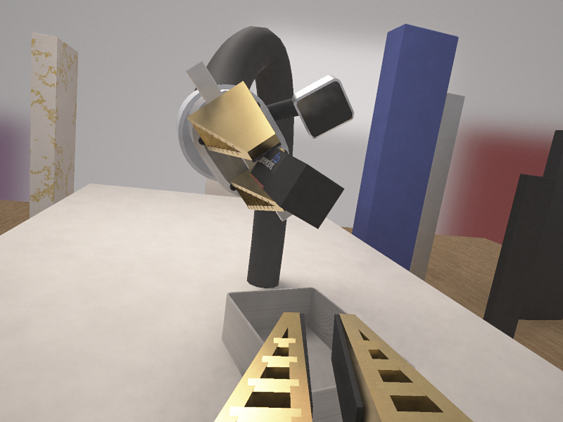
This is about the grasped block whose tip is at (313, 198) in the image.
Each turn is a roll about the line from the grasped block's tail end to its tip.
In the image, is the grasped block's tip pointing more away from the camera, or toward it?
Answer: toward

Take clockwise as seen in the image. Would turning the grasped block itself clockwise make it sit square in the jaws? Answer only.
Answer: yes

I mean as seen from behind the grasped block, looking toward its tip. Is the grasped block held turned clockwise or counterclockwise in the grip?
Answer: clockwise

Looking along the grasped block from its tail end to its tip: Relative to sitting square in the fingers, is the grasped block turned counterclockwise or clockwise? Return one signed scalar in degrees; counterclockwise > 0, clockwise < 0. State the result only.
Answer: -25

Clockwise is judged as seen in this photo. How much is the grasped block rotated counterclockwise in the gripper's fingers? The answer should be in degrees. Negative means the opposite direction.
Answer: 25
